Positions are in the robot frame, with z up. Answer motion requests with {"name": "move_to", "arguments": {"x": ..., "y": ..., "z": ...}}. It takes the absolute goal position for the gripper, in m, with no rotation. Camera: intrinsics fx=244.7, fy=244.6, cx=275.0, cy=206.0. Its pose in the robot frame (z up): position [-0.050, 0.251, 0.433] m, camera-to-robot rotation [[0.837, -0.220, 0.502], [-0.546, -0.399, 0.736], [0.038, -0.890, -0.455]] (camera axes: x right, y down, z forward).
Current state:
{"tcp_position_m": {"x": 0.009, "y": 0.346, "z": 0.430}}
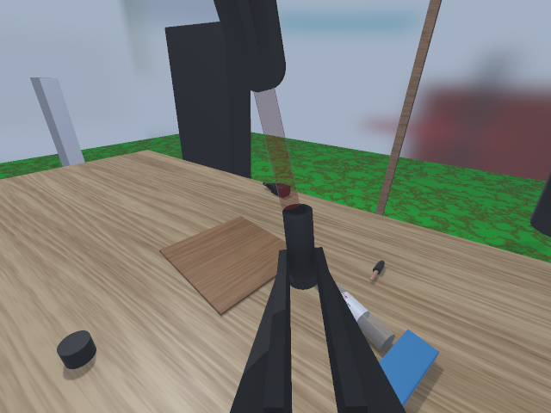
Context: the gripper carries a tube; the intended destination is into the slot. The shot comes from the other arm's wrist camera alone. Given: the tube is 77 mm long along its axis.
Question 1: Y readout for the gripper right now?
0.346
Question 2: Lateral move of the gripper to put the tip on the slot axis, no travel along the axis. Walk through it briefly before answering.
Now at {"x": 0.009, "y": 0.346, "z": 0.430}
Move by {"x": 0.001, "y": -0.004, "z": 0.001}
x: 0.009 + 0.001 = 0.010
y: 0.346 - 0.004 = 0.342
z: 0.430 + 0.001 = 0.431
=> {"name": "move_to", "arguments": {"x": 0.010, "y": 0.342, "z": 0.431}}
